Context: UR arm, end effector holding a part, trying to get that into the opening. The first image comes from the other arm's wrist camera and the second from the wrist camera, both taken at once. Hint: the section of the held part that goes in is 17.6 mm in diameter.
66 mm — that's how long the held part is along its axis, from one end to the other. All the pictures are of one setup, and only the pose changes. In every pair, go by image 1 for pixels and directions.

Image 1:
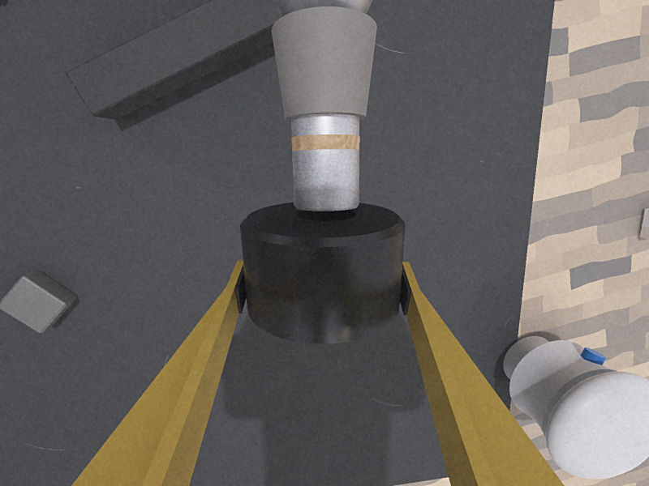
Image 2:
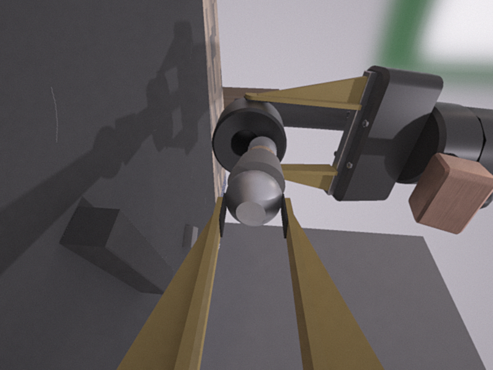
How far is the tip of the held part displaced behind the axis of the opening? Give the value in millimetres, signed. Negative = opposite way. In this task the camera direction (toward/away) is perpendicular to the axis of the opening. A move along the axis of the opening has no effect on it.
-11.2
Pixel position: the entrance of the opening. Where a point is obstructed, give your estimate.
[326, 213]
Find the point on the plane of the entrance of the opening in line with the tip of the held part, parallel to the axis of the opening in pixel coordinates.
[326, 222]
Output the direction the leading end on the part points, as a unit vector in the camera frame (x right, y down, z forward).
[0.02, 0.97, 0.22]
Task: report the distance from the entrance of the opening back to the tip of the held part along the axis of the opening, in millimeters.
4.4 mm

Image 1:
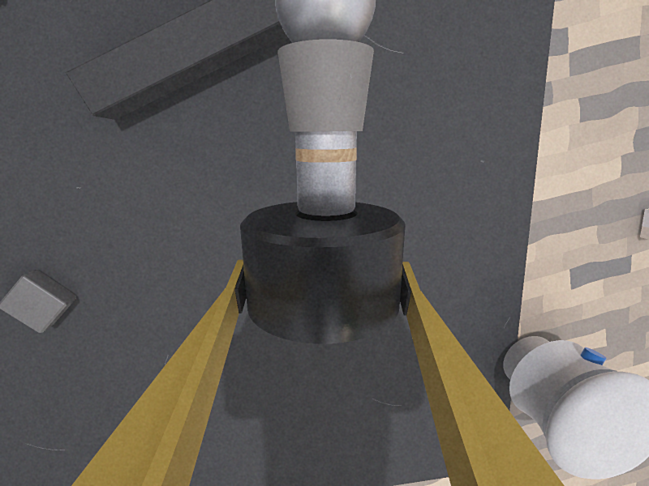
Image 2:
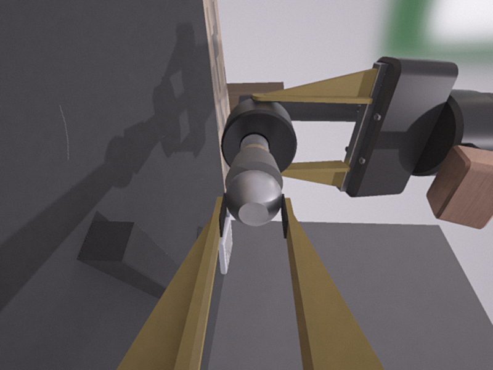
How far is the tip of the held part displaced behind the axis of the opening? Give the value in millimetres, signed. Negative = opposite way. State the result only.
0.0
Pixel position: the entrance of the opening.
[326, 213]
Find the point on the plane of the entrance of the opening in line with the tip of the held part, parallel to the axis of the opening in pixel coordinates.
[326, 213]
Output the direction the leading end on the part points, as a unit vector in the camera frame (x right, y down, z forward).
[0.01, 0.95, 0.32]
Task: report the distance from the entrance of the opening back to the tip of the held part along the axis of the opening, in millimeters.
1.2 mm

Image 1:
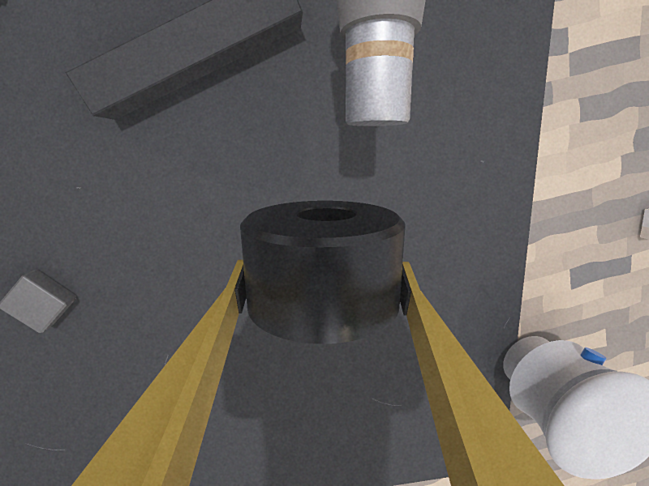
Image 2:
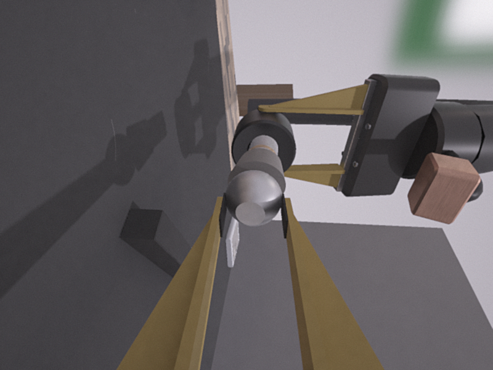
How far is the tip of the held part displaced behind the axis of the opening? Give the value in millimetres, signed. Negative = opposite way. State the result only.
-0.9
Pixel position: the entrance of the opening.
[326, 213]
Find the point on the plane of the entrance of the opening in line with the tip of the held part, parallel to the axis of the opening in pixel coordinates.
[373, 214]
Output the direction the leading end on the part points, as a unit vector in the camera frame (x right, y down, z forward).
[0.01, 0.97, 0.24]
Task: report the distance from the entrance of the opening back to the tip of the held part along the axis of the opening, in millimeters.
26.0 mm

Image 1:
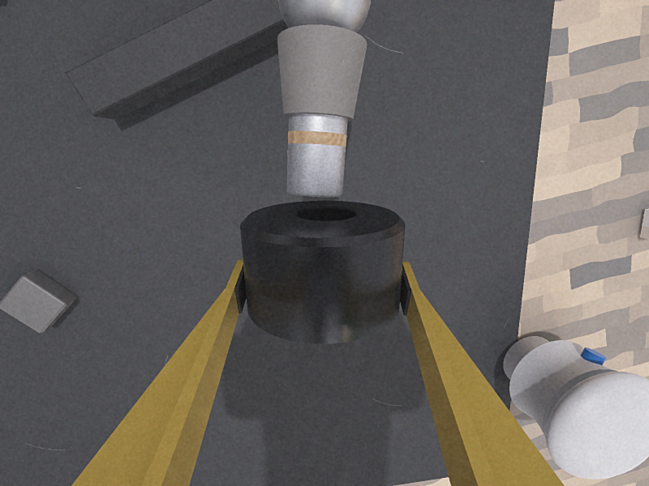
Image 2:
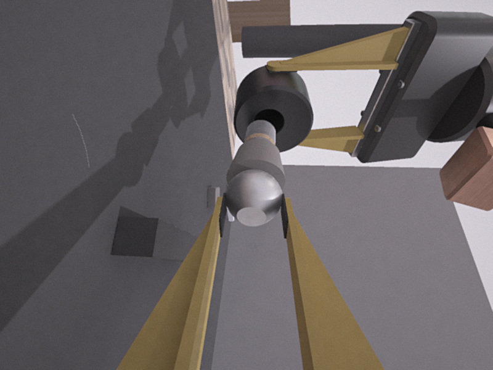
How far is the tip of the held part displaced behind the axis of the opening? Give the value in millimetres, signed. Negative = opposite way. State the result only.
4.5
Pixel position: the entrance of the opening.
[326, 213]
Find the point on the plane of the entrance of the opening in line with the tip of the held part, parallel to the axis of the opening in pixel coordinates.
[314, 210]
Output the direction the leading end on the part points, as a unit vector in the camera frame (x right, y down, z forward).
[-0.06, 0.97, 0.24]
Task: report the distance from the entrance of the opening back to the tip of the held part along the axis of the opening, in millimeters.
5.2 mm
